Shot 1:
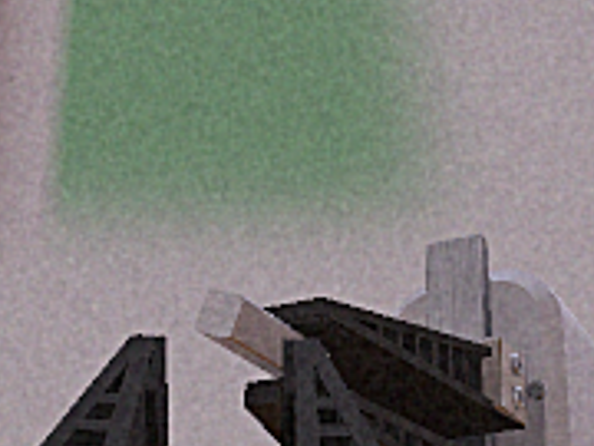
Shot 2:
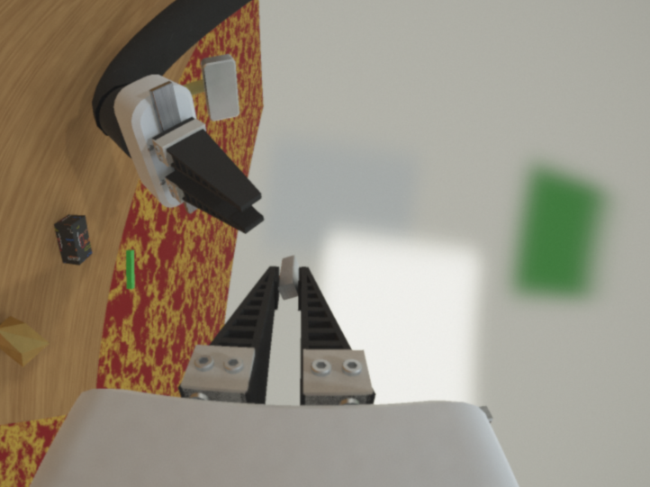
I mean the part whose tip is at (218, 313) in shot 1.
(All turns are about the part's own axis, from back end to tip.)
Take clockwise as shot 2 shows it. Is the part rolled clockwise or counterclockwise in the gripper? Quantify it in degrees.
counterclockwise, 20°

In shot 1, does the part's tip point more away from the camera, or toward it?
toward

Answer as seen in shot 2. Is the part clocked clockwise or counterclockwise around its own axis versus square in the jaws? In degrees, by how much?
counterclockwise, 20°
